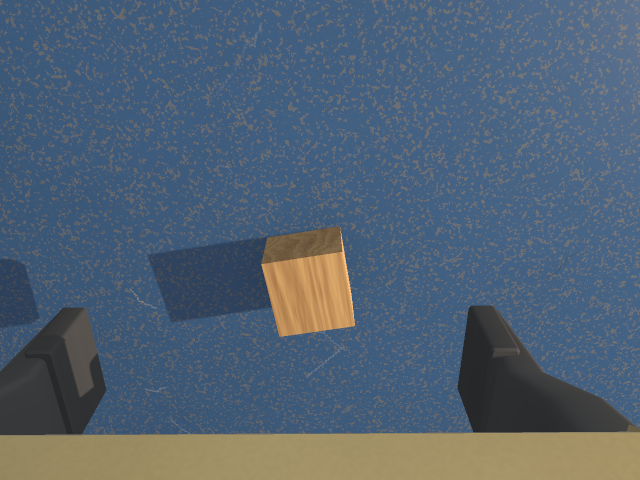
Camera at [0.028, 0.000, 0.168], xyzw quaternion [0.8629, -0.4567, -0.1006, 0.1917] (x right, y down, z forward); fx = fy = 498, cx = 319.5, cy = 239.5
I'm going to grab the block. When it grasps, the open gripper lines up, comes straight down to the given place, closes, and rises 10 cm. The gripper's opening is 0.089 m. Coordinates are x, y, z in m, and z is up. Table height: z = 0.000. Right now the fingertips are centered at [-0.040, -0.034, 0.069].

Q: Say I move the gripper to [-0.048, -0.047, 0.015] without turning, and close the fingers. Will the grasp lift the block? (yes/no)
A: yes

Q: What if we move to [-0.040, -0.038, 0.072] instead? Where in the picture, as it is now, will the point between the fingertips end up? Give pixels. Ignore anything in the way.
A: [291, 365]

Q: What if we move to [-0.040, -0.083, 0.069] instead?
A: [433, 432]

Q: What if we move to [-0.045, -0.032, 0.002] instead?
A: [281, 243]

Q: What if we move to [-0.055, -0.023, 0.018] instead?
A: [240, 271]

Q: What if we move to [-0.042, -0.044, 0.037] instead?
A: [310, 305]

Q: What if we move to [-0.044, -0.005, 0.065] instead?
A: [168, 294]

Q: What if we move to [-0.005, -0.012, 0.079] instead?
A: [272, 207]

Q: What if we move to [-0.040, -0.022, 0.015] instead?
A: [261, 233]
